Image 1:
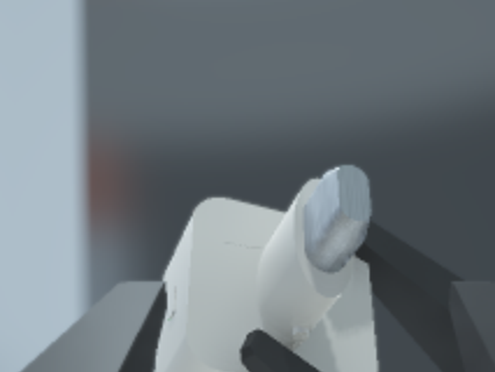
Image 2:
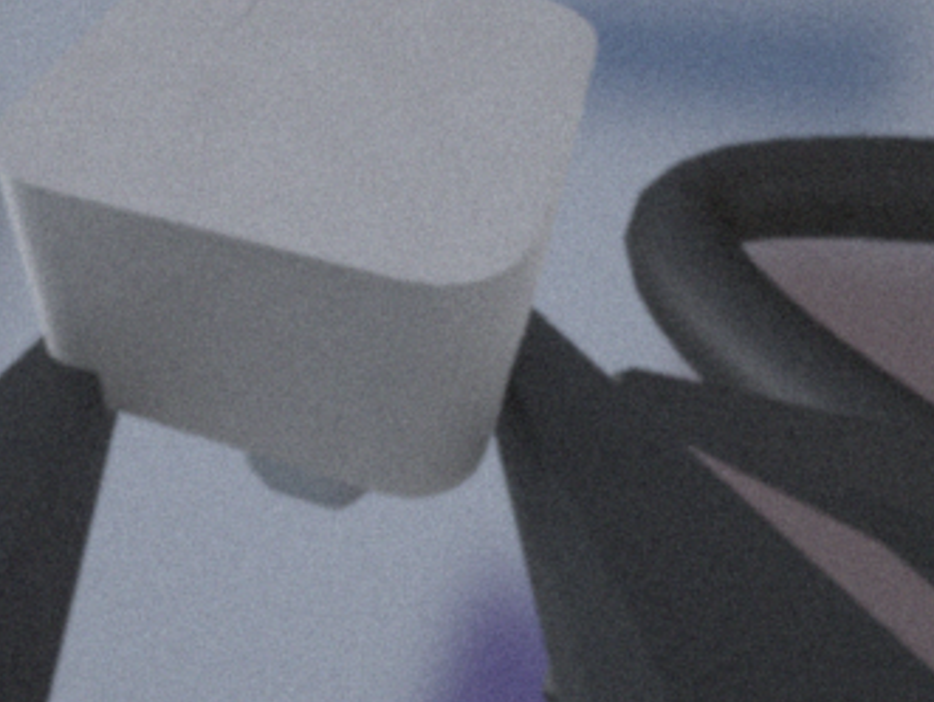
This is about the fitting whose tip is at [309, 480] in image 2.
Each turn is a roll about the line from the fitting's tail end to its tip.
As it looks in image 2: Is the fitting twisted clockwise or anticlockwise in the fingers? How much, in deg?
Clockwise, 21 degrees
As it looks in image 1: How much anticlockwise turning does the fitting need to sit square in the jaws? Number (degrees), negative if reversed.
-21
